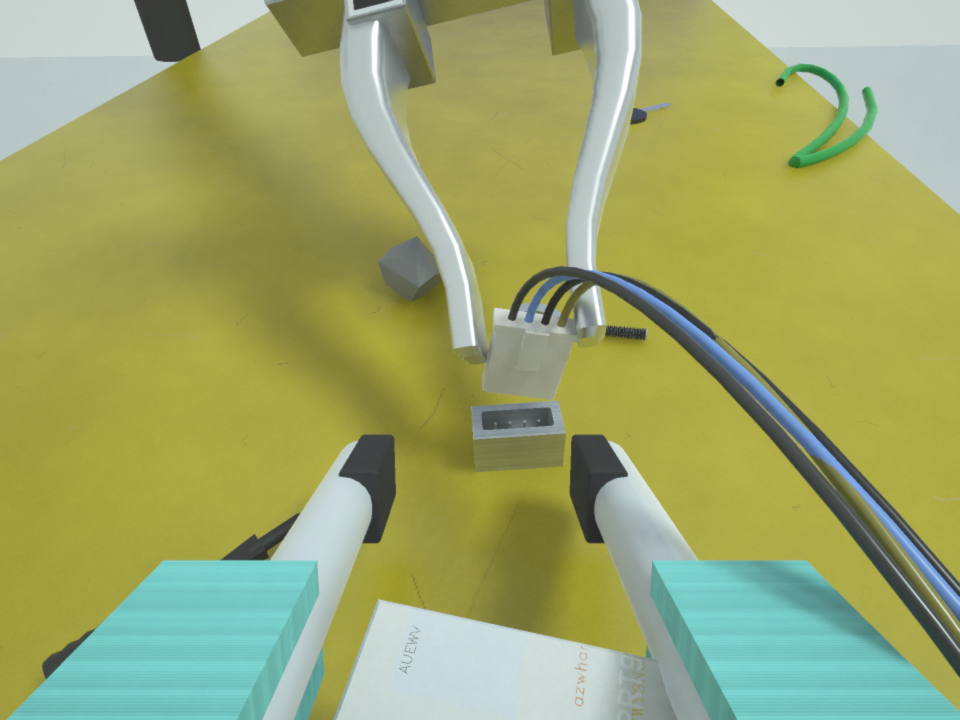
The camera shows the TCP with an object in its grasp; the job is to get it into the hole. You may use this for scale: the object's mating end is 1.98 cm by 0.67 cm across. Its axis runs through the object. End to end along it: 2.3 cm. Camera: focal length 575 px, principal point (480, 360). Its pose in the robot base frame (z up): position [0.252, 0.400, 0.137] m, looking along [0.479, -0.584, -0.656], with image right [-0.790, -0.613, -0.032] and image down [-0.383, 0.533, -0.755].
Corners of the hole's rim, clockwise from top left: (481, 411), (550, 407), (554, 425), (482, 430)
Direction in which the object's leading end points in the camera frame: [-0.17, 0.76, 0.63]
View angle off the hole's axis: 43°
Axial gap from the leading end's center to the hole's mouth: 0.0122 m
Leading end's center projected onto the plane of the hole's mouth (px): (517, 418)
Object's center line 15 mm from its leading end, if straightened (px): (518, 345)
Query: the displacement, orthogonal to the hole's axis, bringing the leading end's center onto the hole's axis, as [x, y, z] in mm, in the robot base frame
[0.0, -0.1, 0.0]
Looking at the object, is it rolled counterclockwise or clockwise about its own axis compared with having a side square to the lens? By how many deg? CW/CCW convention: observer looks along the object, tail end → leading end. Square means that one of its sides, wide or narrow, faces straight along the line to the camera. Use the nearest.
14° counterclockwise
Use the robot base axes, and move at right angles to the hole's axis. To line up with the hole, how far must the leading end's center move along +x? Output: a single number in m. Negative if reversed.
0.0000
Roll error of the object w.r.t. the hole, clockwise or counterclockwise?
Clockwise
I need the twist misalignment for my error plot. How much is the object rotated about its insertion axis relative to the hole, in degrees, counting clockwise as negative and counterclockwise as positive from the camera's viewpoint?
-3°
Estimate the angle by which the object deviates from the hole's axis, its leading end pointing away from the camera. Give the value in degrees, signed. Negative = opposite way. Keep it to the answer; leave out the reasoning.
-2
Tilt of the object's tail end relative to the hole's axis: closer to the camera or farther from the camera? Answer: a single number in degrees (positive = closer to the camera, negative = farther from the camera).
-2
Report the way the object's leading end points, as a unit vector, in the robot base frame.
[0.14, 0.14, -0.98]
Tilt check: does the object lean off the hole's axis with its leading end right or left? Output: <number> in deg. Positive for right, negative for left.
-11
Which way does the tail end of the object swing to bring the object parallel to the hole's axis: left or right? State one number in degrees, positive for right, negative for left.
-11
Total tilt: 11°
